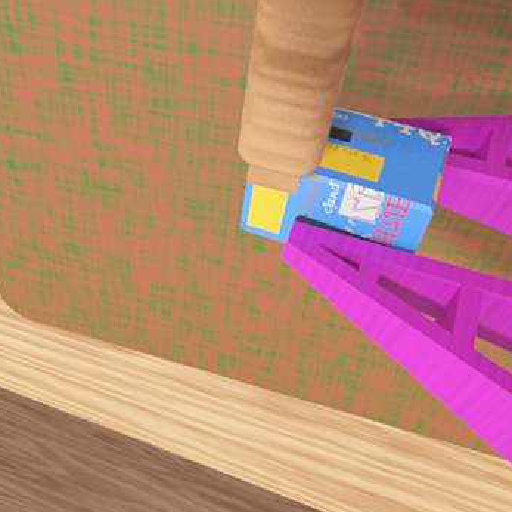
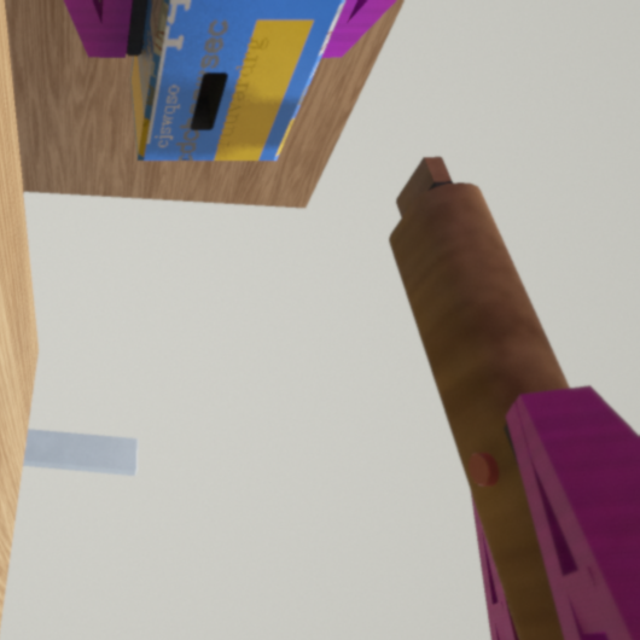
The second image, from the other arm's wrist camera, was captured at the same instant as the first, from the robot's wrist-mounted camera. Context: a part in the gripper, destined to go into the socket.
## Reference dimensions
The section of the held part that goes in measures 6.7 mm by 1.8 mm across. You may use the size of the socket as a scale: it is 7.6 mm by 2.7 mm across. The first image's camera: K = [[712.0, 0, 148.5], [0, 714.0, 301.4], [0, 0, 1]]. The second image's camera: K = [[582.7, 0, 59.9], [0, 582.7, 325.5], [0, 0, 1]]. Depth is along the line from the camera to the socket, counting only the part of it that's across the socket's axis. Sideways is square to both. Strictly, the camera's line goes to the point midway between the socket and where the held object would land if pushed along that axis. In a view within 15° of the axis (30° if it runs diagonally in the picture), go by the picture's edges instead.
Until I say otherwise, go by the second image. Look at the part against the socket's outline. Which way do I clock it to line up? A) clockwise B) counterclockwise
A
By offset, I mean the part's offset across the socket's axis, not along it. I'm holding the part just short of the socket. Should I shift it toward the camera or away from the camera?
I should shift it toward the camera.
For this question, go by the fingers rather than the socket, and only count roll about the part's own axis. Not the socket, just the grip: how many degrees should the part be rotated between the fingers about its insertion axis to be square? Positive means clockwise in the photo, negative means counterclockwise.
-20.7°
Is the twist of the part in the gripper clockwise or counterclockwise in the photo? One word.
clockwise
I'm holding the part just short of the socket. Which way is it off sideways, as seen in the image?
Right.
